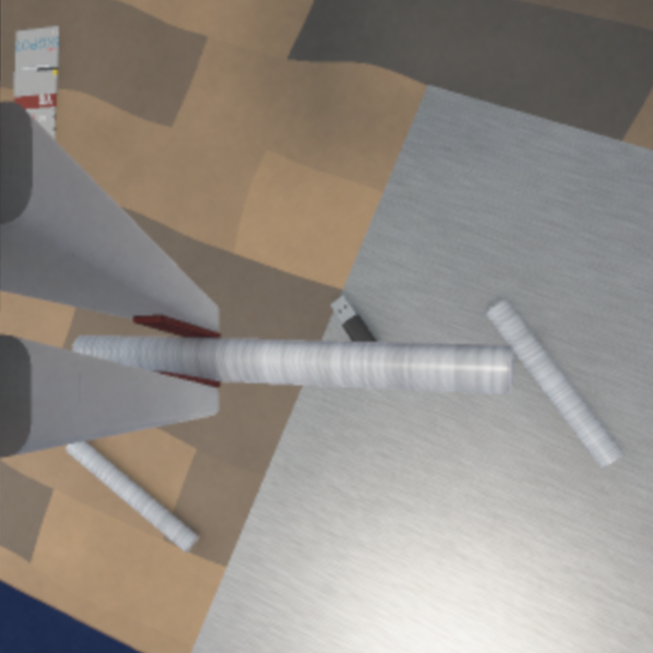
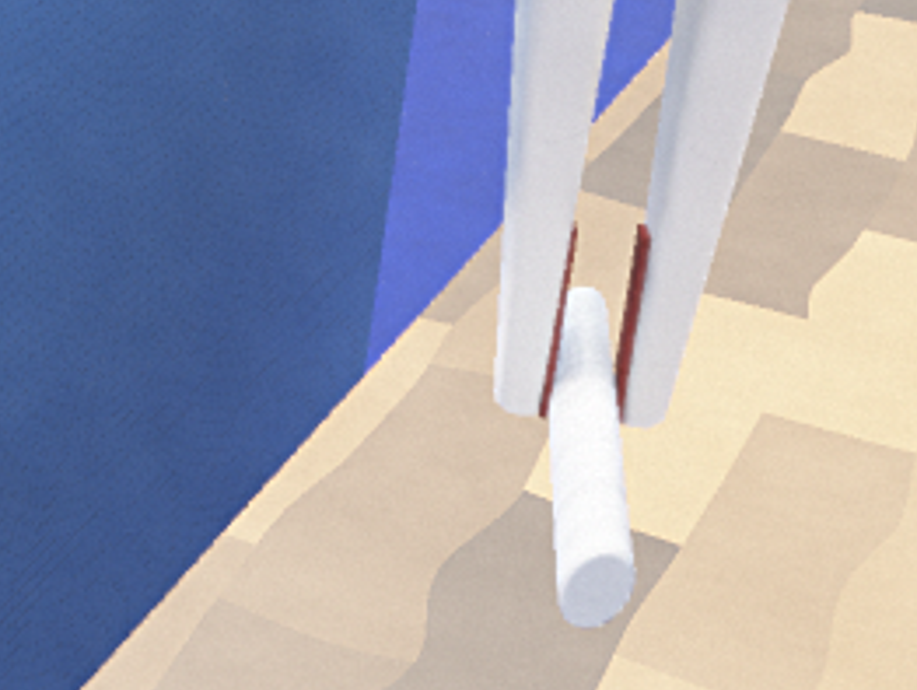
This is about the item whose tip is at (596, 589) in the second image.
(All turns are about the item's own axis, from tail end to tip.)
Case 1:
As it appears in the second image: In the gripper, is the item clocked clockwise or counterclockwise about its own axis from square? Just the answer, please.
clockwise

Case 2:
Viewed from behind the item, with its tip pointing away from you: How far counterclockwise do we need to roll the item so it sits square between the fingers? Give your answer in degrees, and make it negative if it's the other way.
-21

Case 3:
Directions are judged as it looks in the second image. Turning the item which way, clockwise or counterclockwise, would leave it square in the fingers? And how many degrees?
21 degrees counterclockwise

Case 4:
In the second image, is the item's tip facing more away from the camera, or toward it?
toward
